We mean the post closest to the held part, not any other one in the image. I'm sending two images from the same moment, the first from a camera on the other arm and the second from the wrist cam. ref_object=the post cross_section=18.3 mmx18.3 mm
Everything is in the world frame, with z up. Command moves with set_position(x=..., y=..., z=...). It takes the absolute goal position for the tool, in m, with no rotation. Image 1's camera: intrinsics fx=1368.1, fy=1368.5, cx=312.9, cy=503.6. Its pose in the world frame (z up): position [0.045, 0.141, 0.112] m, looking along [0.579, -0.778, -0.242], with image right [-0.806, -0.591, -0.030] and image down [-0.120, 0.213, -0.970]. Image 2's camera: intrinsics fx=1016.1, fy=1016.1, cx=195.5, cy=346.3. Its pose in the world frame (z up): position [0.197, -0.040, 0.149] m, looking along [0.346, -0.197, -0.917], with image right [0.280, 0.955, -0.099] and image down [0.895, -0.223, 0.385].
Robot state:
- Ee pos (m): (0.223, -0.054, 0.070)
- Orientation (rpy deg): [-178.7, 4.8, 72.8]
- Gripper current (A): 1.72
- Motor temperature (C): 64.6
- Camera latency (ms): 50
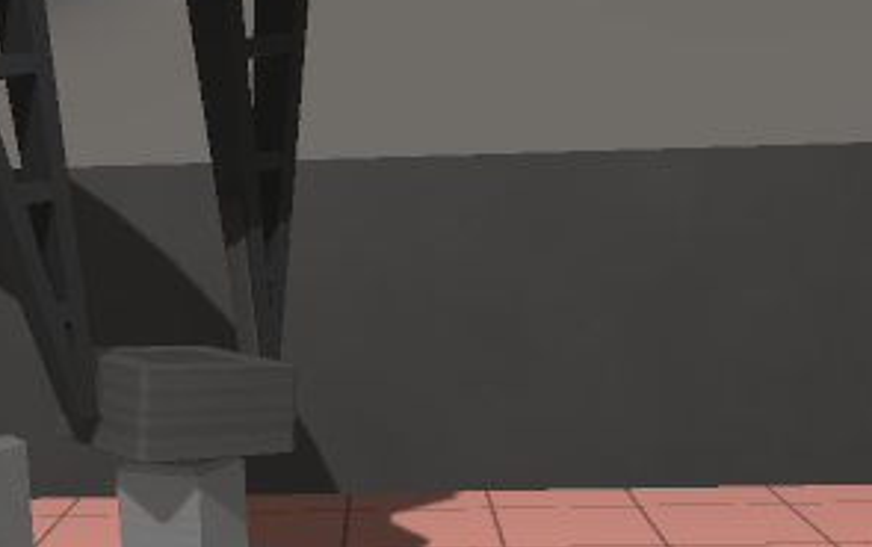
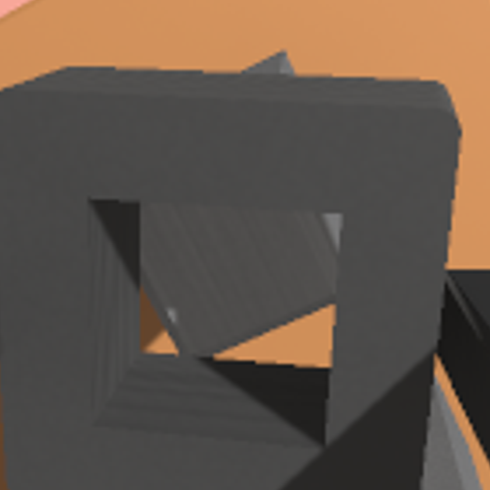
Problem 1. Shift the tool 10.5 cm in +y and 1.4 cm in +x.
set_position(x=0.237, y=0.051, z=0.070)
